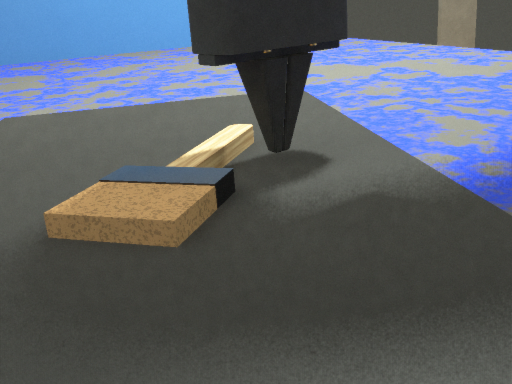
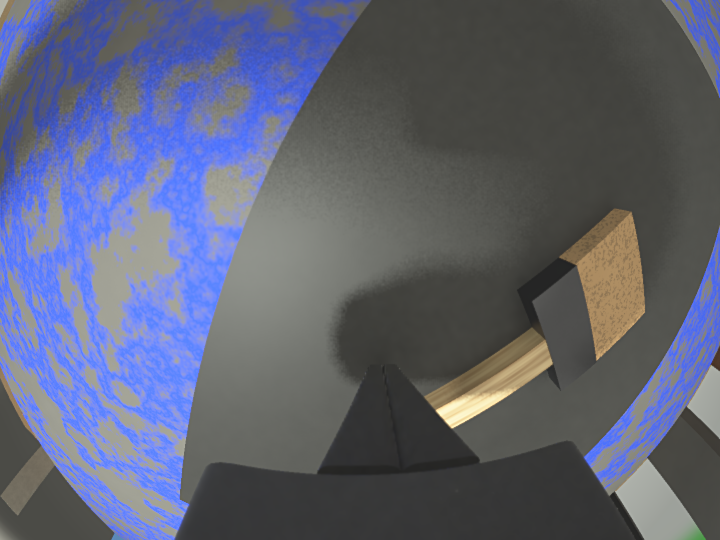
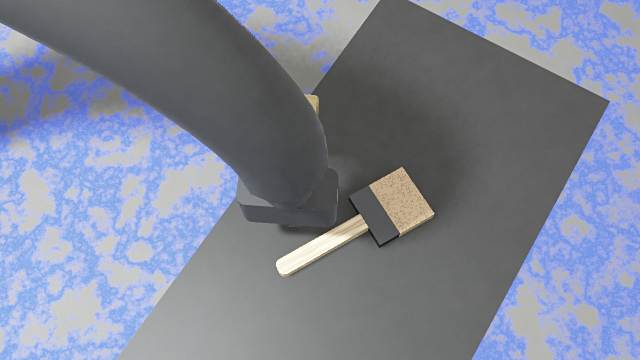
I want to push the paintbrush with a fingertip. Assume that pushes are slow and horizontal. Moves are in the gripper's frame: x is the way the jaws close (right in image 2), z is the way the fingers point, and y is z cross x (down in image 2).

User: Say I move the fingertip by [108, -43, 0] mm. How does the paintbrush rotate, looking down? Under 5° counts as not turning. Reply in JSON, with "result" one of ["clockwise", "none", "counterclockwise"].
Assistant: {"result": "clockwise"}
